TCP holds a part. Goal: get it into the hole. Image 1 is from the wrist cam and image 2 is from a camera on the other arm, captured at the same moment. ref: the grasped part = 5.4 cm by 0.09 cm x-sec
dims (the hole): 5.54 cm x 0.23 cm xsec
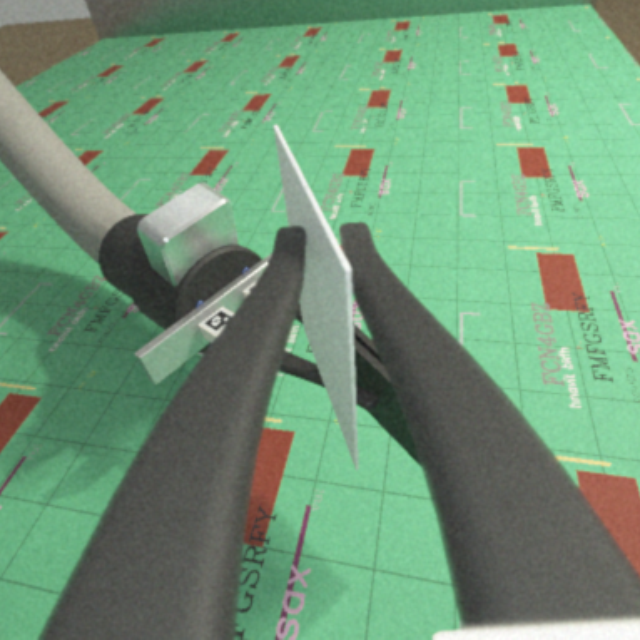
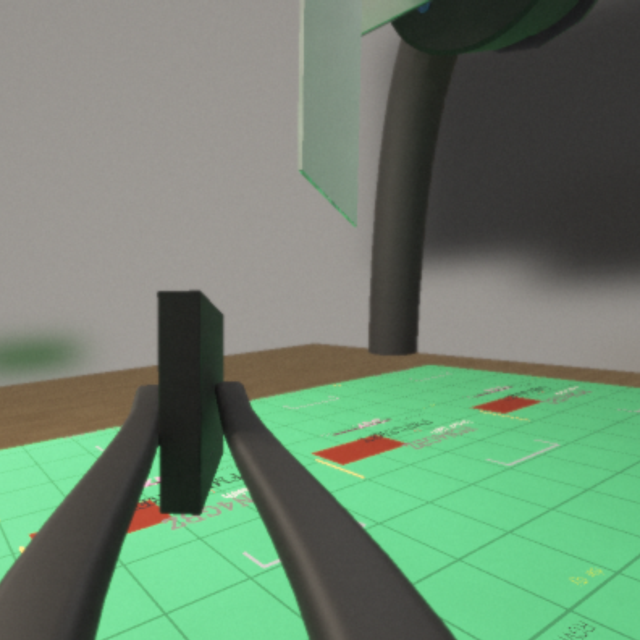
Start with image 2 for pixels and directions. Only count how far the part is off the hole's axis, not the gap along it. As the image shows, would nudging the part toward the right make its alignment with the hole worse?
Yes

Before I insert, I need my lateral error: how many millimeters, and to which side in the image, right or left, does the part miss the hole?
32.9 mm, right
